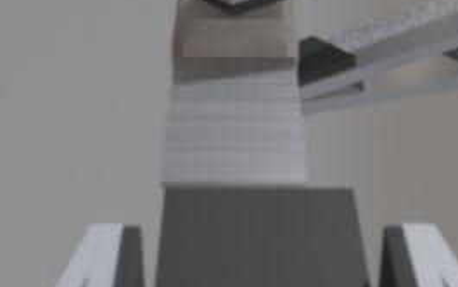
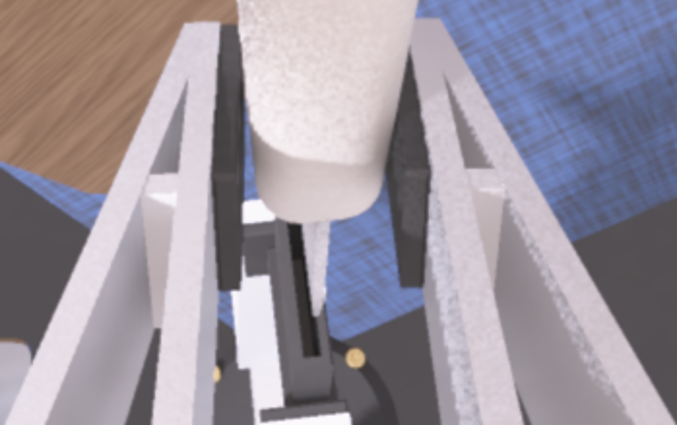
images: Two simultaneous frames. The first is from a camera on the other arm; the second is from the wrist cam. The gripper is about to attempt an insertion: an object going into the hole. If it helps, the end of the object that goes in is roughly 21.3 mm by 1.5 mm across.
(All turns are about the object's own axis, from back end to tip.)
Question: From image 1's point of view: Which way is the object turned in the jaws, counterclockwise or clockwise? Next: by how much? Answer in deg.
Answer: clockwise, 6°

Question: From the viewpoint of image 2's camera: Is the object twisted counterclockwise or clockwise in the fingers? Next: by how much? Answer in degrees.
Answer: counterclockwise, 6°
